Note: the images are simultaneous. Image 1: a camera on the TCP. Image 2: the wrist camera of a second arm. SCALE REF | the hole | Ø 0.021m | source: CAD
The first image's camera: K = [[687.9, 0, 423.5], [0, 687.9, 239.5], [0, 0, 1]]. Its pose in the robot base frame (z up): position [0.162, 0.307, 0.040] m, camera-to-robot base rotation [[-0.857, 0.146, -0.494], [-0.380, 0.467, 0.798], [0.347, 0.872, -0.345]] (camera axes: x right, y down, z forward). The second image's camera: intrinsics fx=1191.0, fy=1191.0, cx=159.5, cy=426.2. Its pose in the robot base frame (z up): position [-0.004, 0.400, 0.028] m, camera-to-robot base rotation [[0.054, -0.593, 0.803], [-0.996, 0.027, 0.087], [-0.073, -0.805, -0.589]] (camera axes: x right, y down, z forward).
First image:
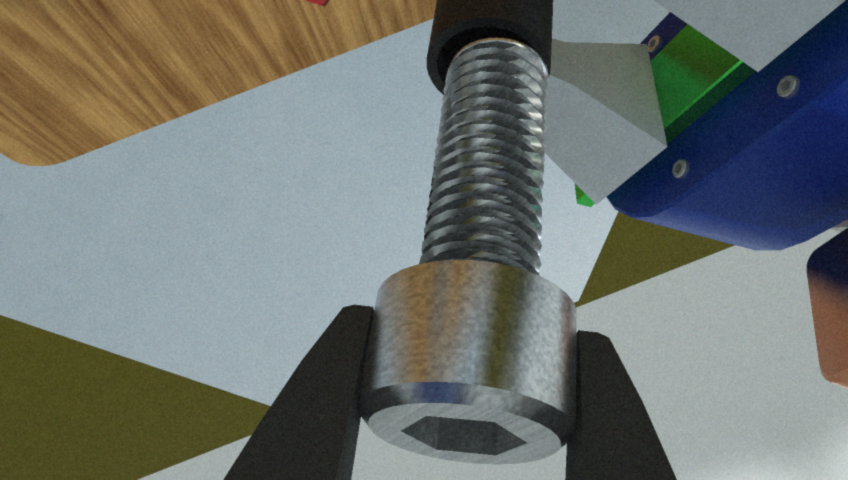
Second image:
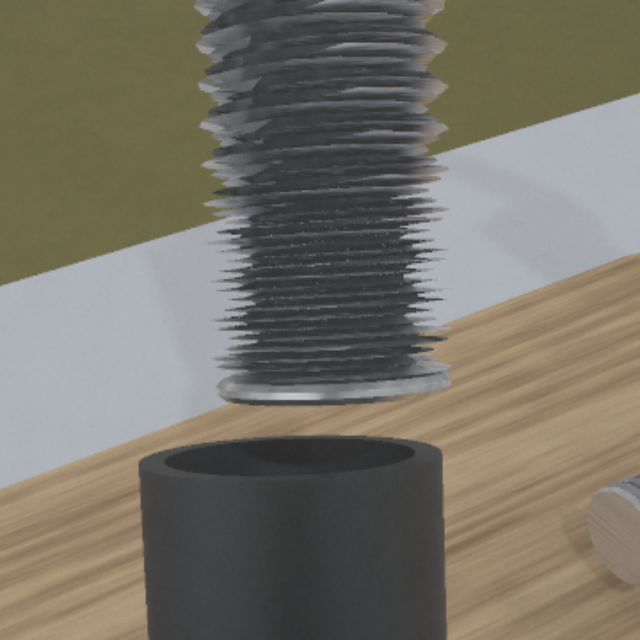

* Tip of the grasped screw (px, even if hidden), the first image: (497, 74)
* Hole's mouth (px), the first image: (487, 67)
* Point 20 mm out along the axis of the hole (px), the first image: (479, 142)
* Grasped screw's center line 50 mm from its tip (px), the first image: (476, 301)
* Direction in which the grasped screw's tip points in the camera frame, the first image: [0.12, -0.84, 0.53]
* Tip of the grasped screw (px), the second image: (332, 393)
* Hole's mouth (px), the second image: (288, 455)
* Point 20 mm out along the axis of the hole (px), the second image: (278, 214)
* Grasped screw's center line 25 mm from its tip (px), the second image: (320, 84)
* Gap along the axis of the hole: 5.1 mm
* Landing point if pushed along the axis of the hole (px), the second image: (334, 454)
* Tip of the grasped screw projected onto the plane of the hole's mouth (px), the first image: (499, 56)

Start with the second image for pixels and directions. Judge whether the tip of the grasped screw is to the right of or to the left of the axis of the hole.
Right

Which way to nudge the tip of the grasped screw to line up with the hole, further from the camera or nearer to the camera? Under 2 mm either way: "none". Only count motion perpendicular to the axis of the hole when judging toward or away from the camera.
none

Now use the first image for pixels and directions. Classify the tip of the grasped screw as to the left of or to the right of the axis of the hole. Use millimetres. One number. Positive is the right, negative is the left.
2.1
